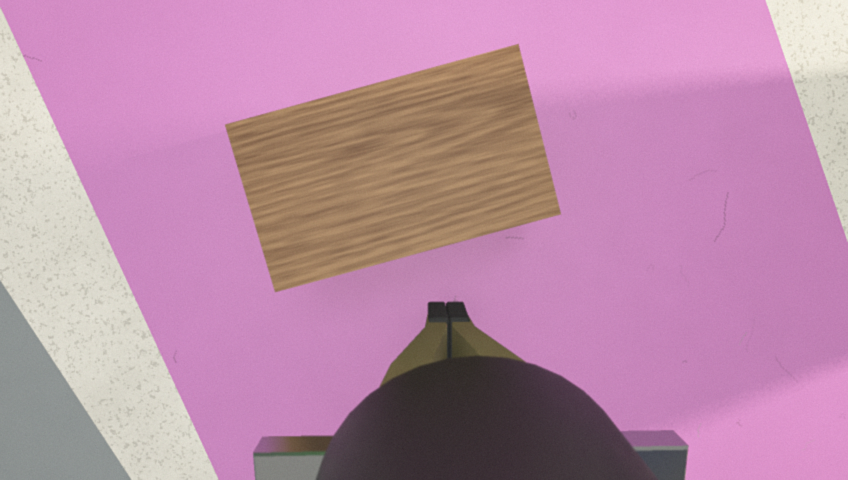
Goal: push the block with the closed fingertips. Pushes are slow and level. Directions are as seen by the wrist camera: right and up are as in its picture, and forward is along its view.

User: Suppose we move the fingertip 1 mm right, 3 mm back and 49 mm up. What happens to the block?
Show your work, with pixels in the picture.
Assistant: The push goes from [445, 331] to [449, 204].
In the picture, it goes mostly up.
The center of mass is at [398, 176]. Projected to the push's height, it's at [400, 180].
The push's line passes right of the center of mass.
Pushing up, right of the center of mass, turns it counterclockwise.
Answer: It slides, and turns counterclockwise by about 20° (seen from above).
